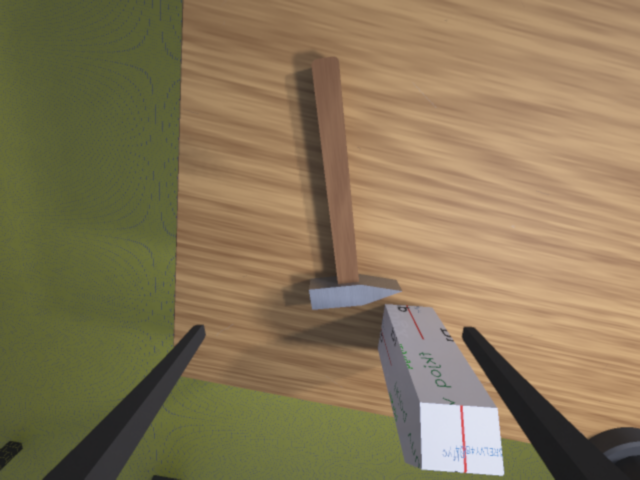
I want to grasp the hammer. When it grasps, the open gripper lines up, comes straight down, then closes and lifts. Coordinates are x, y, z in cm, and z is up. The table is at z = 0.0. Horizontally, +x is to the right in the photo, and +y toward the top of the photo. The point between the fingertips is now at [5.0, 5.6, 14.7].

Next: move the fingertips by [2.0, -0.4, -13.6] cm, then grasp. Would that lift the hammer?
Yes
